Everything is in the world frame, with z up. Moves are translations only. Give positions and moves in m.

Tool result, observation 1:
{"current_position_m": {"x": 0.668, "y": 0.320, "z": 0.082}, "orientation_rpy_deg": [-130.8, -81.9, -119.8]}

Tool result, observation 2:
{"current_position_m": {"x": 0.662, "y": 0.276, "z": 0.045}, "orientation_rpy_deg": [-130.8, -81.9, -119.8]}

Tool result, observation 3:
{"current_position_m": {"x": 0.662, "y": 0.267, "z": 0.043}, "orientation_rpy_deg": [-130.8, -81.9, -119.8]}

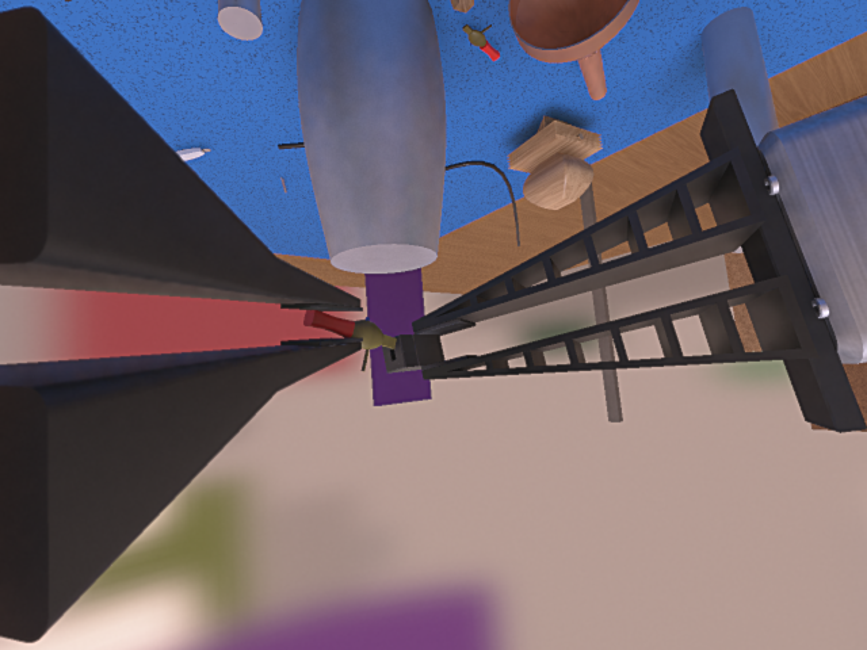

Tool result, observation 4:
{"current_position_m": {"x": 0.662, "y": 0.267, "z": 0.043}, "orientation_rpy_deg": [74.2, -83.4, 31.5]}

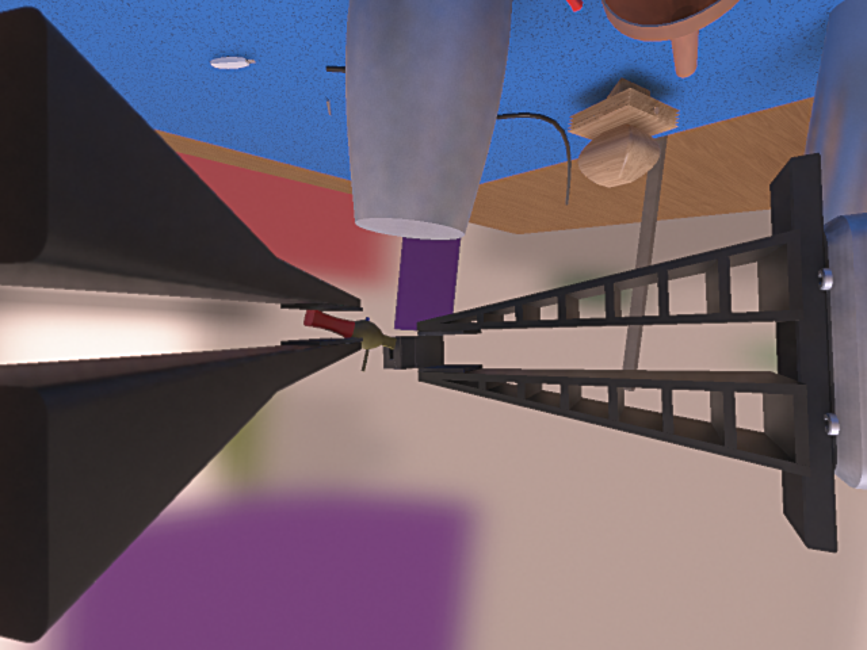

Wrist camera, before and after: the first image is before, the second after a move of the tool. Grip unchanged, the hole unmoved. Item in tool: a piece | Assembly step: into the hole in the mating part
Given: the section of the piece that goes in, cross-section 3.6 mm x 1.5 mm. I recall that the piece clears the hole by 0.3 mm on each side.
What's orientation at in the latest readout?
[74.2, -83.4, 31.5]
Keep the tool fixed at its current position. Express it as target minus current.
{"x": 0.000, "y": 0.000, "z": 0.000}
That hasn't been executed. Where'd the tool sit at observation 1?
{"x": 0.668, "y": 0.320, "z": 0.082}
